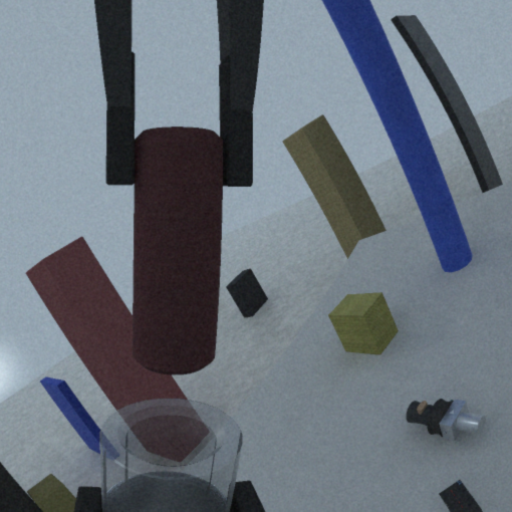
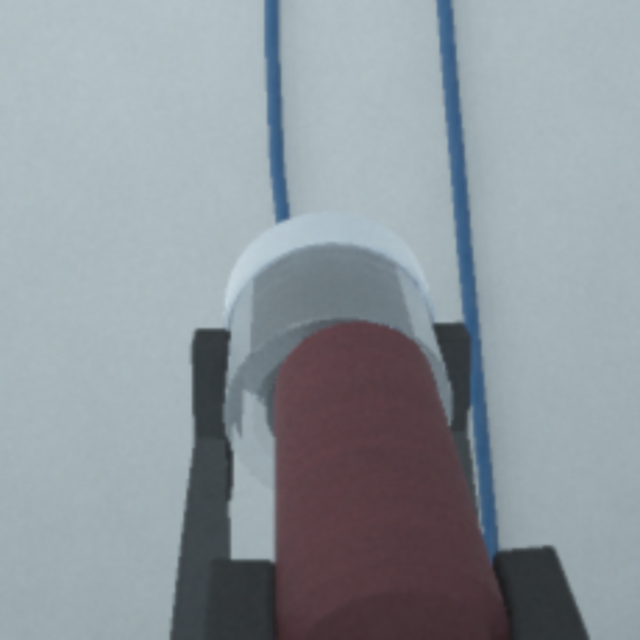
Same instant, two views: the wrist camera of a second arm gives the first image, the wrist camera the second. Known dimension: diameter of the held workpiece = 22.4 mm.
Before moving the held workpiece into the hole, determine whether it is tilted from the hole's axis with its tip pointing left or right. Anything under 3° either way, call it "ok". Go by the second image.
ok

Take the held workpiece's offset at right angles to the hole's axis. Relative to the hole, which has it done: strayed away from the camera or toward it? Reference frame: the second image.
toward

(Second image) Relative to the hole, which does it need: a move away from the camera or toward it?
away

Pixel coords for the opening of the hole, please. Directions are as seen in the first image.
[171, 432]

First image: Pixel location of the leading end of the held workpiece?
[173, 360]

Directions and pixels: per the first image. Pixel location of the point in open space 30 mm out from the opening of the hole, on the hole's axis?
[177, 325]

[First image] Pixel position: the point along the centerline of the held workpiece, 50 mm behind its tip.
[178, 173]

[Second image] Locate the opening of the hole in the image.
[339, 415]

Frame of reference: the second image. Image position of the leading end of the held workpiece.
[353, 384]

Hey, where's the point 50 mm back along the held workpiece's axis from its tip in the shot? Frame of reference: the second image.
[385, 597]

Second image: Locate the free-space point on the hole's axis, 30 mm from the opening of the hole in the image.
[350, 521]

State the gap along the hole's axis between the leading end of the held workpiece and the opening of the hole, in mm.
14.6 mm

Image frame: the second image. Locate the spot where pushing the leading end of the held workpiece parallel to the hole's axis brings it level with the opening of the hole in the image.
[347, 341]

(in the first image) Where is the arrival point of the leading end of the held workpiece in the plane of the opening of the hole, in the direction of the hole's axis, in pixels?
[170, 405]
